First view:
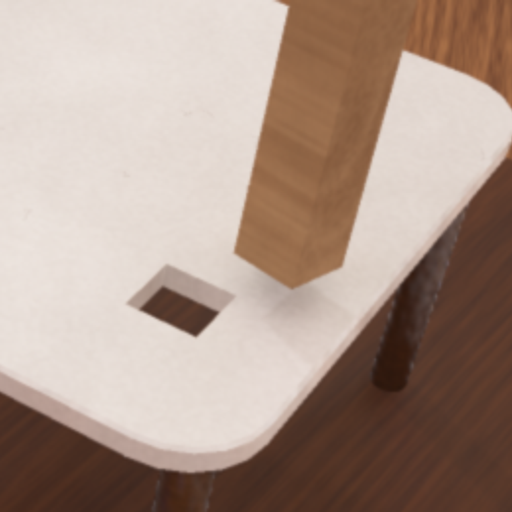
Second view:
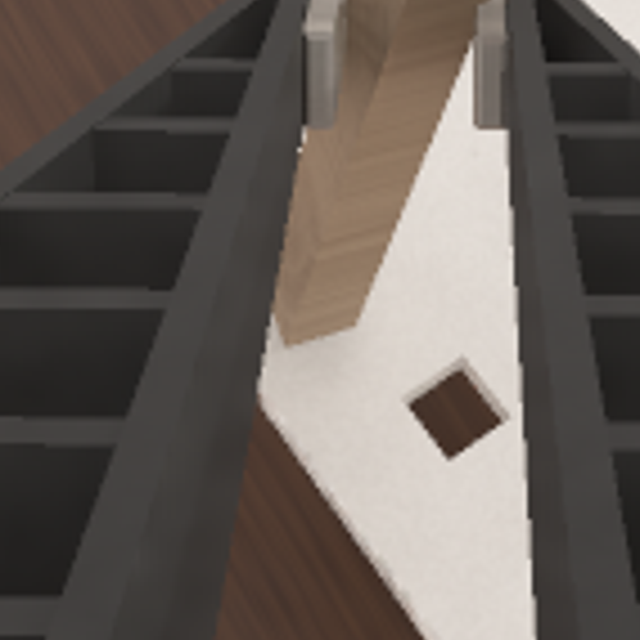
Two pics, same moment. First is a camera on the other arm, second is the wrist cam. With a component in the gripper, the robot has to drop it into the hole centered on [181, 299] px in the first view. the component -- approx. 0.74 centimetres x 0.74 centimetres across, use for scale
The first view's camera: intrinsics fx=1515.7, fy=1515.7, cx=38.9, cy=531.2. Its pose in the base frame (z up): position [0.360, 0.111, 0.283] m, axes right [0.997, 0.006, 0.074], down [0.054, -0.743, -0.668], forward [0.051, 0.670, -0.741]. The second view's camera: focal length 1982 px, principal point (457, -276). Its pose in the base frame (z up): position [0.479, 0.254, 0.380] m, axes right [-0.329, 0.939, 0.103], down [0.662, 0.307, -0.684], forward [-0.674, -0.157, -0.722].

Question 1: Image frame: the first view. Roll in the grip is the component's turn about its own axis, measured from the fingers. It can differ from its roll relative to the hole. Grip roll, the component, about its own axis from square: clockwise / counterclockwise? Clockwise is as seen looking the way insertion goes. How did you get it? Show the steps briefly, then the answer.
Across its leading end, its midline runs from (259, 242) to (317, 278)
Square in the fingers, that would run from (270, 239) to (305, 281)
So it's rolled about 22° counterclockwise
Final answer: Counterclockwise
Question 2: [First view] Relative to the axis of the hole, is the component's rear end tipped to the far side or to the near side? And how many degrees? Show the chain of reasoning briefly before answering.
If it were straight, the component would be seen about 54° from end-on
It's seen about 61° from end-on
Its rear end leans 61 - 54 = 7° to the far side, so its leading end points to the near side
Final answer: 7 degrees to the far side
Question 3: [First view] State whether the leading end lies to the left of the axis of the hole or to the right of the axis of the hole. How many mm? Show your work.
Leading end at (287, 260), hole at (181, 299)
Gap along the axis ≈ 3.3 mm
Pushed straight in, it lands at (281, 287)
Its miss has a component of 95.2 px right
Scale that way ≈ 10.45 px/mm
Offset = 95.2 / 10.45 = 9.1 mm
Final answer: 9.1 mm right
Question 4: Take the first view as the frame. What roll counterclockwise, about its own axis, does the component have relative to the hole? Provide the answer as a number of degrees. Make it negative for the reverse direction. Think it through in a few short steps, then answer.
Across its leading end, its midline runs from (259, 242) to (317, 278)
Matched to the hole, that would run from (253, 246) to (323, 274)
So it's rolled about 15° clockwise
Final answer: -15
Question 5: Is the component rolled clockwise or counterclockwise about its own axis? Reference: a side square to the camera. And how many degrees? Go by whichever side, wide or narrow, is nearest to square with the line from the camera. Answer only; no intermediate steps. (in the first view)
34 degrees clockwise
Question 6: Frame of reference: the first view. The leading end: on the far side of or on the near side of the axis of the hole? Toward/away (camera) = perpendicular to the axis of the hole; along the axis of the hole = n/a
Far side
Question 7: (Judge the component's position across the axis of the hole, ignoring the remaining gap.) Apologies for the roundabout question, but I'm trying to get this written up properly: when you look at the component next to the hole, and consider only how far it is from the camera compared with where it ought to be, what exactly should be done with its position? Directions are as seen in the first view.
Move it closer to the camera
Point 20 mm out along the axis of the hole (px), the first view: (214, 117)
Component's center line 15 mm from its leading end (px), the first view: (324, 114)
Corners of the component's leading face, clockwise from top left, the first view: (233, 253), (284, 232), (342, 267), (291, 289)
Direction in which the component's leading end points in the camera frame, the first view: [-0.11, 0.75, 0.66]
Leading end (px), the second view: (308, 303)
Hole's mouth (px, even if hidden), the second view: (317, 227)
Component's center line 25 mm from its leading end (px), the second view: (347, 193)
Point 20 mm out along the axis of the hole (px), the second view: (328, 125)
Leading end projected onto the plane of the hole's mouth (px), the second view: (307, 318)
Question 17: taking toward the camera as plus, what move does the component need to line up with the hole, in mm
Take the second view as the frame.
-10.3 mm
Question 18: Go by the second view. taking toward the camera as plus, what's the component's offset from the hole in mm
+10.3 mm
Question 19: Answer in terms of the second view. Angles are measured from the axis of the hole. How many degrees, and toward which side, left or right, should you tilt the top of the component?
6 degrees, left
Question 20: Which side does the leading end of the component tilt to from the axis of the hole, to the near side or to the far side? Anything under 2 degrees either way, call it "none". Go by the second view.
Far side
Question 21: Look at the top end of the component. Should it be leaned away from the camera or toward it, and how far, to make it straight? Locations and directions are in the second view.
Away from the camera, 4 degrees
